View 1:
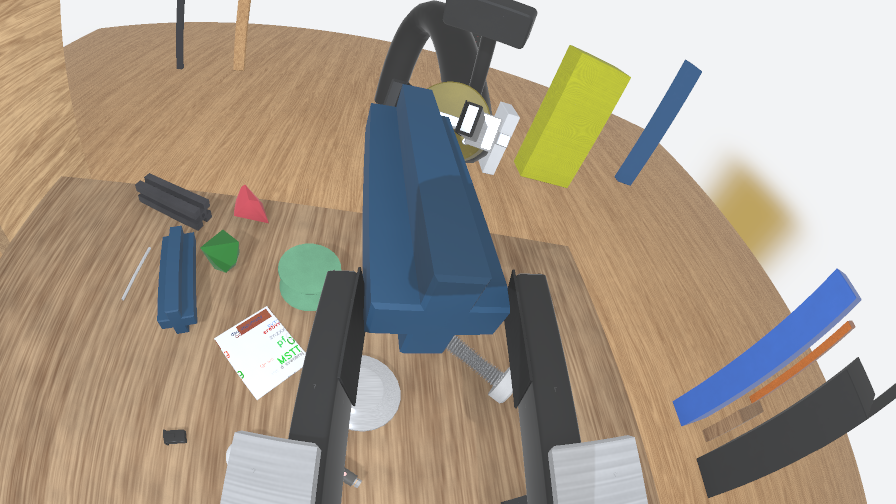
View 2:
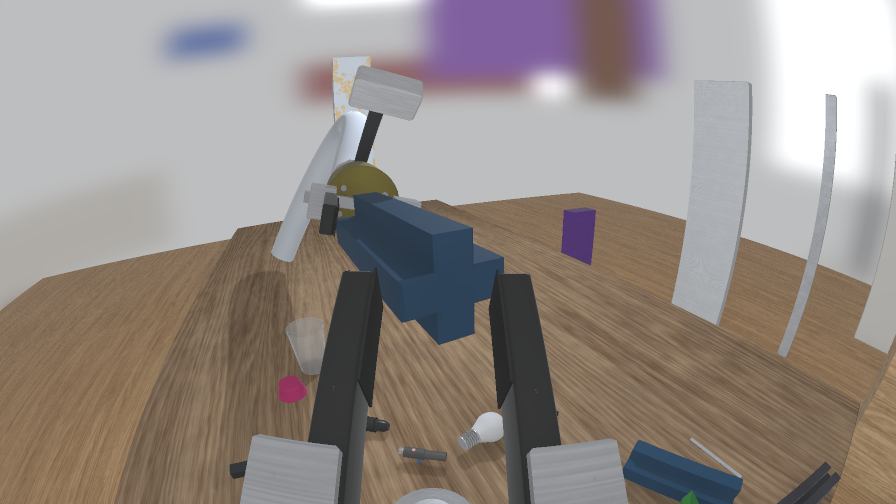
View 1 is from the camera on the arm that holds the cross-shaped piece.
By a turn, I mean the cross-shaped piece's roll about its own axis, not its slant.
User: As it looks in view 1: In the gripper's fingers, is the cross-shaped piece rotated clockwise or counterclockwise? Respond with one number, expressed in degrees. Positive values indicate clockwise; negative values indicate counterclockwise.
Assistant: +16
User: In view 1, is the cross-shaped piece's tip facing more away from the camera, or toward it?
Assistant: Away
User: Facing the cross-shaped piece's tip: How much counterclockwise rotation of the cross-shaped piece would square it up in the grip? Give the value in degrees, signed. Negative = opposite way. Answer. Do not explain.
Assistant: -16
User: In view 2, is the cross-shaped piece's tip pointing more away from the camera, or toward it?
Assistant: Toward
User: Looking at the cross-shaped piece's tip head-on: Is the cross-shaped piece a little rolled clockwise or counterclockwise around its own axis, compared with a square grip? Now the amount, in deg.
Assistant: 16° counterclockwise
